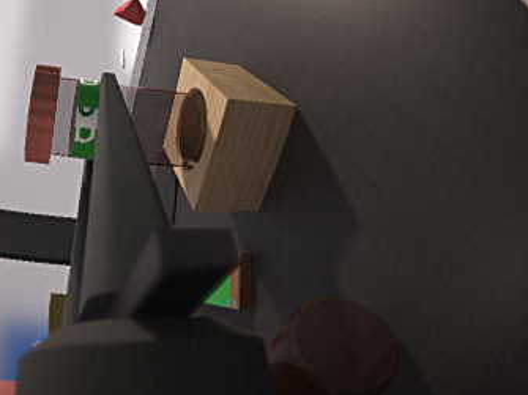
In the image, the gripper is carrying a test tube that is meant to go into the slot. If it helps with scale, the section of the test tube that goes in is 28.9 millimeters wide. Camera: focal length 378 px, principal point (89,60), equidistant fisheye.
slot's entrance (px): (190,129)
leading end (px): (186,130)
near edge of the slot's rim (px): (205,130)
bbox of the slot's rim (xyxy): [176, 90, 206, 168]
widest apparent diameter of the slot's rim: 79 px
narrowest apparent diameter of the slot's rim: 28 px
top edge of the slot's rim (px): (193,90)
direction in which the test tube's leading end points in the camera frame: [0.99, 0.13, 0.08]
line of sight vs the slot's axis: 69°
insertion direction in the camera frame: [0.99, 0.13, 0.08]
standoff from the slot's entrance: 1.4 mm
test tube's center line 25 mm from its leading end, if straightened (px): (123,124)
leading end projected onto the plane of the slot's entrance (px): (189,130)
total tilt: 0°
